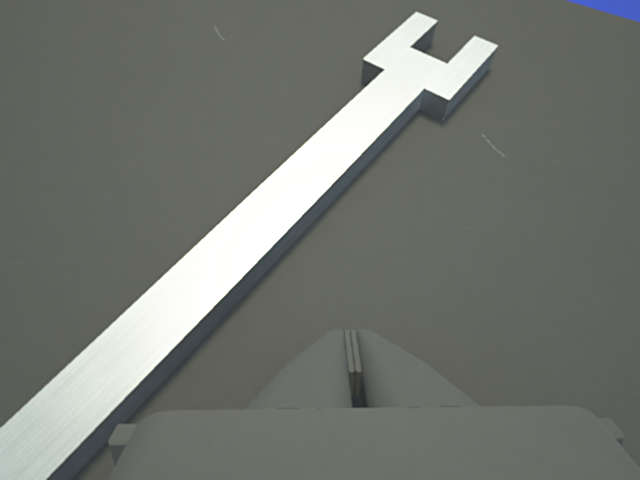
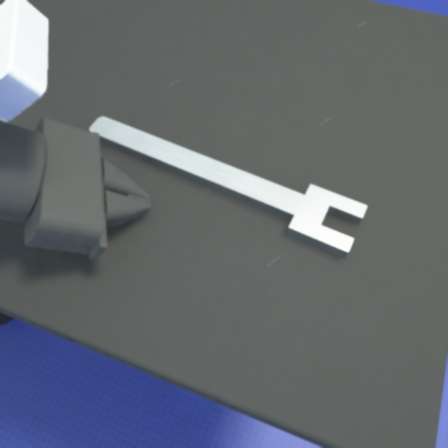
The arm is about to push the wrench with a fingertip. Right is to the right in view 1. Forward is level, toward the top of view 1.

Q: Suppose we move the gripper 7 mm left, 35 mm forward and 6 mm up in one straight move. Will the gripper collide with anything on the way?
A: No

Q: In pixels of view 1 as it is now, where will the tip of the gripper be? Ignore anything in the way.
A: (328, 246)

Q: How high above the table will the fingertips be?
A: 14 mm

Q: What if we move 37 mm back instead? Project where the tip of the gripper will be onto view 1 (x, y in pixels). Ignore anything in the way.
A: (354, 460)
